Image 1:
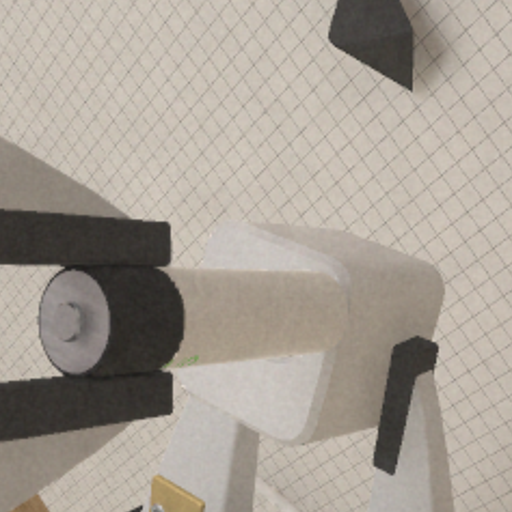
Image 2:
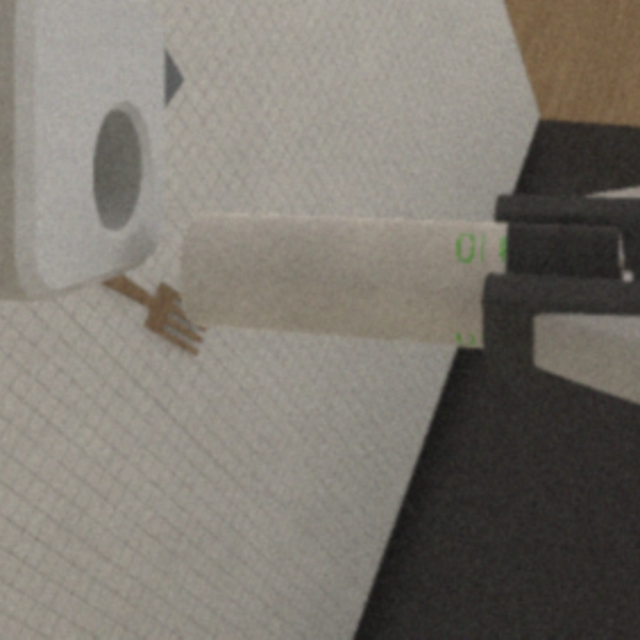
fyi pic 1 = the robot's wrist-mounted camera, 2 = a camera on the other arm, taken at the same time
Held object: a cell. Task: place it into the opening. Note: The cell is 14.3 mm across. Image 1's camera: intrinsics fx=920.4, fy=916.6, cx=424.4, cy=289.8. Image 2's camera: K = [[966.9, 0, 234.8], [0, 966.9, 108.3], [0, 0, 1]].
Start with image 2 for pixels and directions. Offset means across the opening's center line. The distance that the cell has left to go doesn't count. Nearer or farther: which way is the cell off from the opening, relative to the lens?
Farther
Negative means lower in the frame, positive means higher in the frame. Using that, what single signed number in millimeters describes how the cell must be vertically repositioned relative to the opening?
+11.9 mm
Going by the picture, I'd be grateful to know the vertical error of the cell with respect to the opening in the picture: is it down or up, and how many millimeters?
Down, 11.9 mm
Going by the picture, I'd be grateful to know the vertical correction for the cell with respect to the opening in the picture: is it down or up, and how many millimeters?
Up, 11.9 mm
